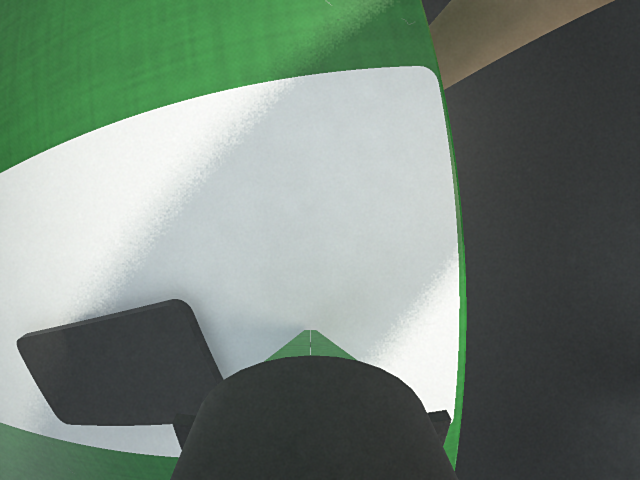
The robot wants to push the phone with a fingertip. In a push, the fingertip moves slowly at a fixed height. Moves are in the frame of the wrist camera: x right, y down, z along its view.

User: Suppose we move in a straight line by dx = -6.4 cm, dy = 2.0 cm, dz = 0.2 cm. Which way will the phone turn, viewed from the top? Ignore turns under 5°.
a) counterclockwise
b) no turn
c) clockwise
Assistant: b

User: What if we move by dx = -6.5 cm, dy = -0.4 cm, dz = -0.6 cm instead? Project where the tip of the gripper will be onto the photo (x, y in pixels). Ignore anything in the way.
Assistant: (176, 332)

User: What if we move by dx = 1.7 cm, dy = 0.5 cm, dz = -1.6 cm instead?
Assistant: (349, 363)
